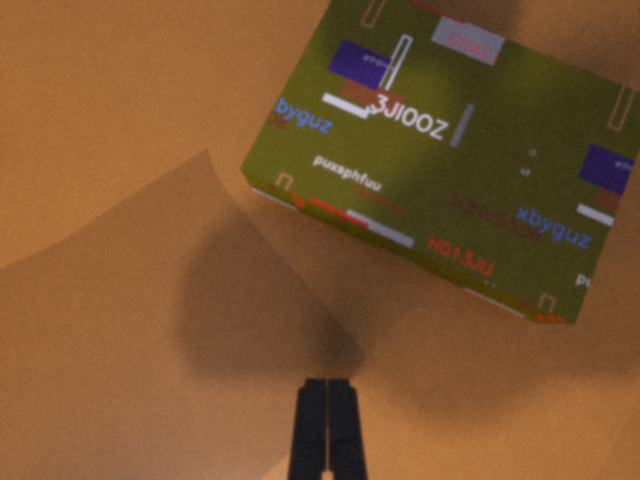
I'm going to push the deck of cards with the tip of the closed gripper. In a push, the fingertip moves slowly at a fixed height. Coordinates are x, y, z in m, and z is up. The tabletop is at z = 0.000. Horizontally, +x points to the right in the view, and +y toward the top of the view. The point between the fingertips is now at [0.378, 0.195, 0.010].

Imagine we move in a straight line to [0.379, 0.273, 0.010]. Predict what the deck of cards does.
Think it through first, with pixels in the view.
The push goes from [327, 393] to [328, 106].
In the view, it goes mostly up.
The center of mass is at [440, 147].
The push's line passes left of the center of mass.
Pushing up, left of the center of mass, turns it clockwise.
Answer: It slides, and turns clockwise by about 35° (seen from above).
